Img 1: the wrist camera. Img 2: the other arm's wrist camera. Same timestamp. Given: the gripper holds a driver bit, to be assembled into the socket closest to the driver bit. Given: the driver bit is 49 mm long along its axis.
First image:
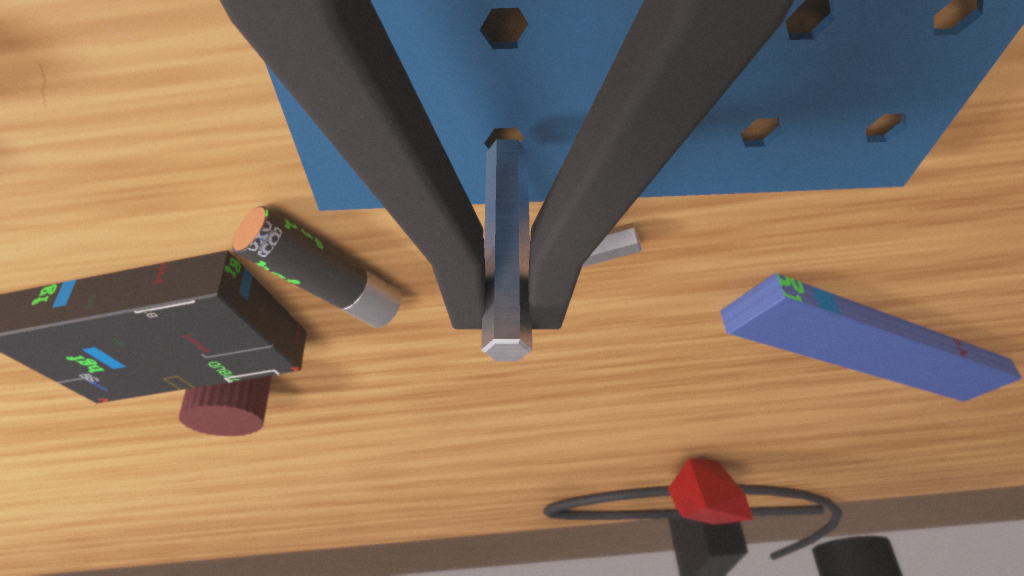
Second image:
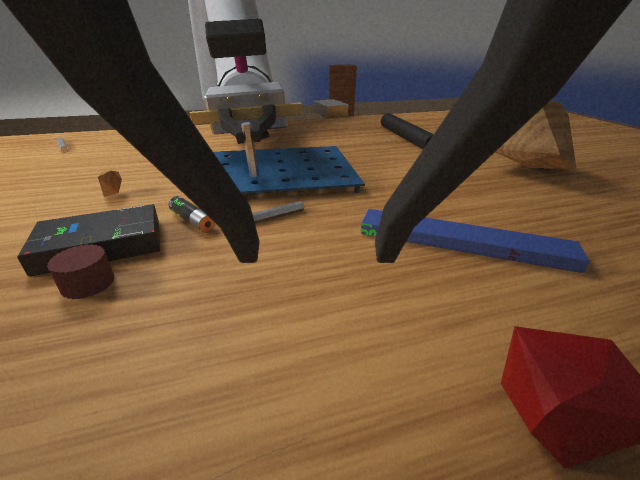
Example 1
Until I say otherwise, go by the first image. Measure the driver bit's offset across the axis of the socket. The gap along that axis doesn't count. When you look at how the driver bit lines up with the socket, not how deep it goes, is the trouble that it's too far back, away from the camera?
No
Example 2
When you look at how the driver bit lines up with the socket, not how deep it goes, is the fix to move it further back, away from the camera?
Yes
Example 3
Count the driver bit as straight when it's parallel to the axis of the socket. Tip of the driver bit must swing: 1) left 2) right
1
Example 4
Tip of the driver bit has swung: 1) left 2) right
2
